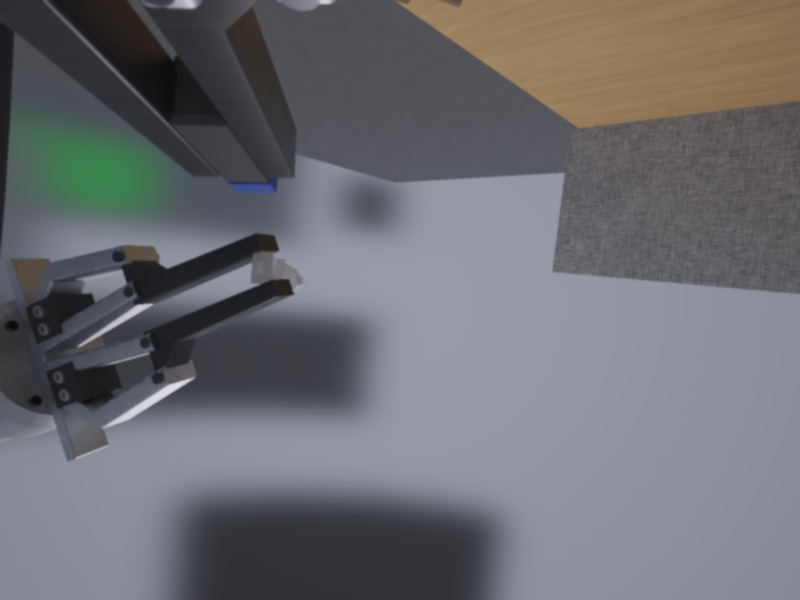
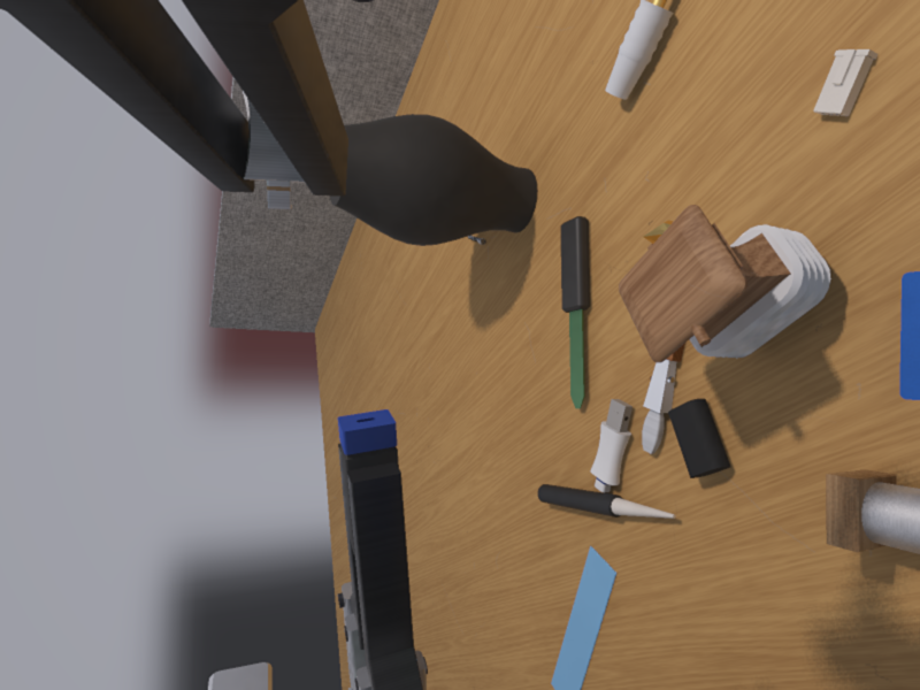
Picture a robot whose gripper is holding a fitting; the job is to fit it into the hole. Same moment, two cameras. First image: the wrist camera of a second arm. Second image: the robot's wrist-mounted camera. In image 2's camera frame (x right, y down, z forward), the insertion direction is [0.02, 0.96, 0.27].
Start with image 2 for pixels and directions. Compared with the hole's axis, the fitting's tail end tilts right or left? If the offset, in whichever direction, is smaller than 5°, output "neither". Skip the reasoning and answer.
neither
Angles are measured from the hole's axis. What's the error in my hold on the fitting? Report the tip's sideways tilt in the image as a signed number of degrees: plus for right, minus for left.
-4°
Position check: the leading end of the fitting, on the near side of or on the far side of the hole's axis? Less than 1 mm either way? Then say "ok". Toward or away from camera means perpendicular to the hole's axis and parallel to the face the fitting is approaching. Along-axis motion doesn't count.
near side
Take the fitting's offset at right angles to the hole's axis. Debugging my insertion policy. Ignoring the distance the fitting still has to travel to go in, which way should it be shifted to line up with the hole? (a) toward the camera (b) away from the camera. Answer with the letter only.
b
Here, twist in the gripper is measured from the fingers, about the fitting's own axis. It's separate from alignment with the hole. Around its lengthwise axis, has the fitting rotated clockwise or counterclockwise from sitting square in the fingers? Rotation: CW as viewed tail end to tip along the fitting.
counterclockwise
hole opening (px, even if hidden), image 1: (257, 167)
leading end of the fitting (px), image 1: (257, 266)
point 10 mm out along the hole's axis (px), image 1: (268, 181)
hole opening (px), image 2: (366, 419)
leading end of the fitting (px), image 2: (279, 208)
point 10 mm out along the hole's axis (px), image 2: (363, 383)
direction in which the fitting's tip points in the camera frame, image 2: [-0.04, 0.97, 0.25]
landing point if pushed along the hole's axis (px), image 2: (308, 454)
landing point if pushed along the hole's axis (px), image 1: (196, 226)
